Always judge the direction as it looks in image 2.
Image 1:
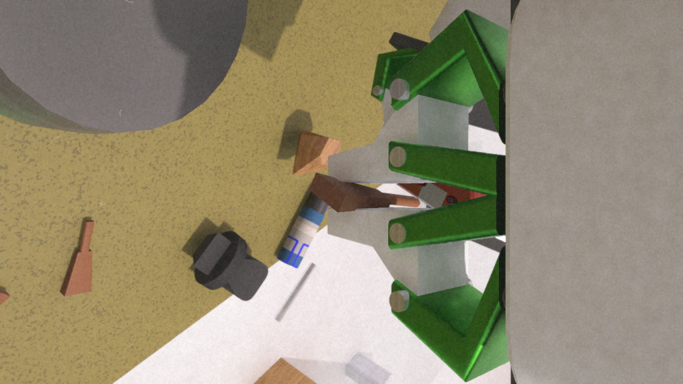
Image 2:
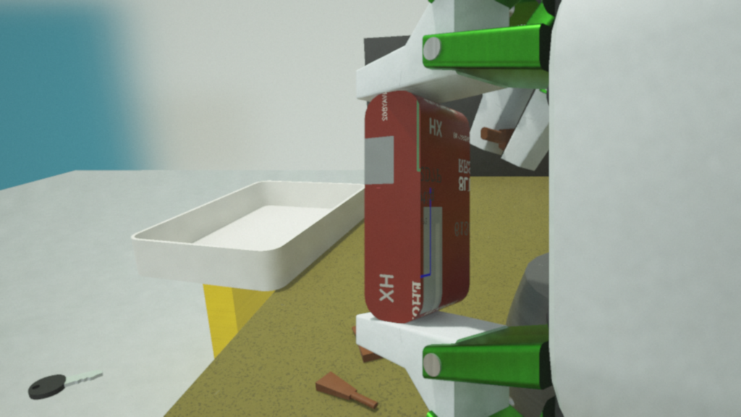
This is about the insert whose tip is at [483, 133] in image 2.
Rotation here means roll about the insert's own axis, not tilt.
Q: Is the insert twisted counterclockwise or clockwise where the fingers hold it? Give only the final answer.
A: counterclockwise
